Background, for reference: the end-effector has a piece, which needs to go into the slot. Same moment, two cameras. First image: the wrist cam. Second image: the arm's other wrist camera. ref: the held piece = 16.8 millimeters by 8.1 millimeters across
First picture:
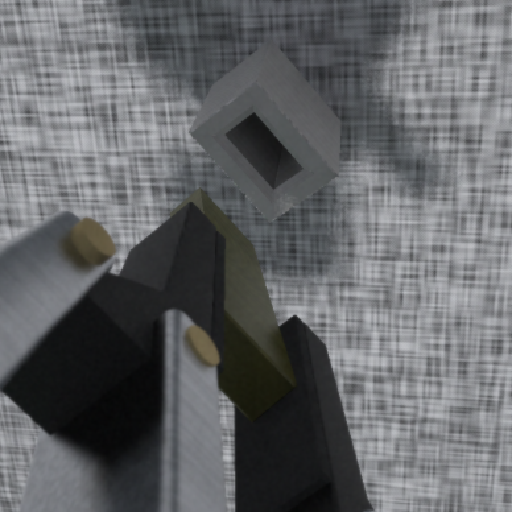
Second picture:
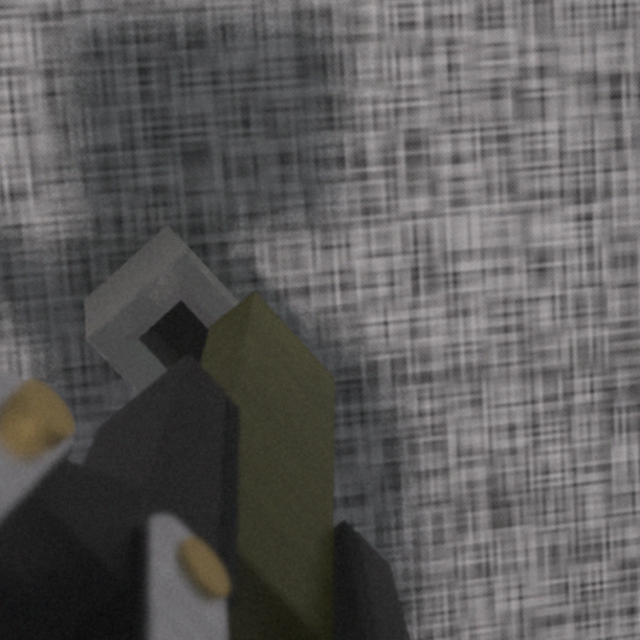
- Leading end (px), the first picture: (211, 228)
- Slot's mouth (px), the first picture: (263, 155)
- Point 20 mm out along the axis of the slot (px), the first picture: (252, 196)
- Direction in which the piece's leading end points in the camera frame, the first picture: [-0.08, -0.19, 0.98]
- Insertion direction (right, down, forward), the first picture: [0.15, -0.37, 0.91]
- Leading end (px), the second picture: (273, 350)
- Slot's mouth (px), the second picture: (198, 362)
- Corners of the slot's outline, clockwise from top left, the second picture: (138, 341), (182, 302), (256, 382), (214, 420)
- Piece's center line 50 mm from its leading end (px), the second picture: (243, 571)
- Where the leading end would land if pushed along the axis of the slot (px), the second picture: (248, 317)
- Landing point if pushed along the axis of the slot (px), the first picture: (228, 179)
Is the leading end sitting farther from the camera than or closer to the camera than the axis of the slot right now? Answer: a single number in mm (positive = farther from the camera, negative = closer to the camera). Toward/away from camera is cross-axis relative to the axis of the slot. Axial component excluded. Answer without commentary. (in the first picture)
8.6
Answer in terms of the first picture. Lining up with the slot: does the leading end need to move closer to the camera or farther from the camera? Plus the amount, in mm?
Closer, 8.6 mm
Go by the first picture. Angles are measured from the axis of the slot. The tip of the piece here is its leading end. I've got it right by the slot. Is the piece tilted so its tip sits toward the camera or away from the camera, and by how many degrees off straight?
Tip away from the camera, 15°
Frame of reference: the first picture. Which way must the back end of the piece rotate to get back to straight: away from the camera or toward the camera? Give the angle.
Away from the camera, 15°
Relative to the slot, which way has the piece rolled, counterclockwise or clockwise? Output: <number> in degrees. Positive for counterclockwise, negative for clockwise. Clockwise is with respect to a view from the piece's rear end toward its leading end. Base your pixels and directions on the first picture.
0
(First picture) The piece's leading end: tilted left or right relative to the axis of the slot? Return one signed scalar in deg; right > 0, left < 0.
-10
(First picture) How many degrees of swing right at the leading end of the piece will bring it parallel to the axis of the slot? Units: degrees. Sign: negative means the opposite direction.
10
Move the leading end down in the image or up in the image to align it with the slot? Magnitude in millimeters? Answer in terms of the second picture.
Down, 6.9 mm
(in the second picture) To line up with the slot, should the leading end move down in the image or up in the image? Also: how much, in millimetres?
Down, 6.9 mm
